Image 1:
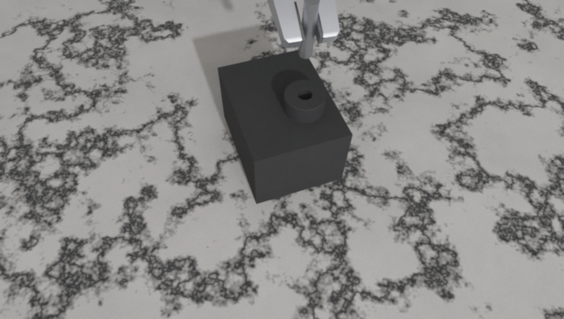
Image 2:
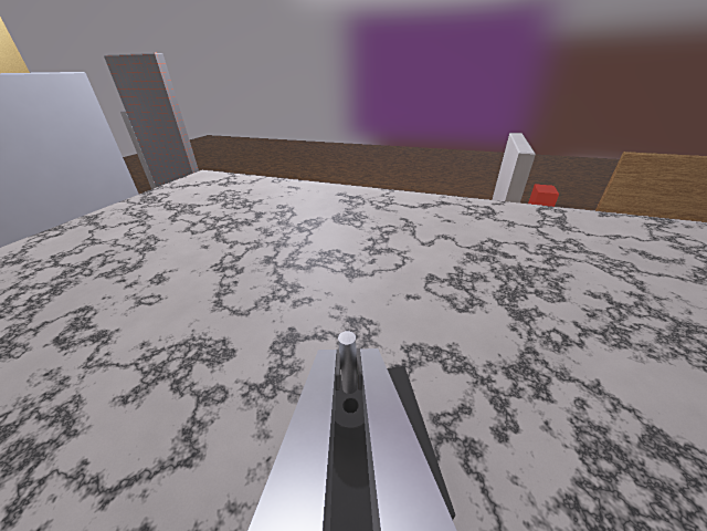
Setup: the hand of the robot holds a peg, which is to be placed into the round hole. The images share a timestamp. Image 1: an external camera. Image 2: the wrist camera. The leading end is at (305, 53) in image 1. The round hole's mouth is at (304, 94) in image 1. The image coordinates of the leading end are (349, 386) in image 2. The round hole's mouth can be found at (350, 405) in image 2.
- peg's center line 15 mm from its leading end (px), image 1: (308, 27)
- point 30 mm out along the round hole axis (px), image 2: (349, 365)
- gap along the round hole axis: 22.0 mm
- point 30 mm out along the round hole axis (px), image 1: (309, 46)
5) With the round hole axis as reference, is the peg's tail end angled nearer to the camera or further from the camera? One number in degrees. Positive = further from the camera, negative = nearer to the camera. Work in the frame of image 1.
-2
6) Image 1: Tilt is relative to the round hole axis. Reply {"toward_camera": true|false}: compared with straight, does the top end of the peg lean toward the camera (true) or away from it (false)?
{"toward_camera": true}
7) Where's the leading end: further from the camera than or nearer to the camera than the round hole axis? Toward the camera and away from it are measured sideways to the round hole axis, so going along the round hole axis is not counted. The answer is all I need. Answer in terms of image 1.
further
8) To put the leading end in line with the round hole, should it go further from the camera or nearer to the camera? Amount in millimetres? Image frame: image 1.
4.4 mm nearer
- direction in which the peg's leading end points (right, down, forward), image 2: [0.04, 0.85, 0.52]
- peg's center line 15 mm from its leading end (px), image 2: (348, 362)
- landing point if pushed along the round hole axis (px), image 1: (302, 87)
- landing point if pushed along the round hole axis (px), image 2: (350, 415)
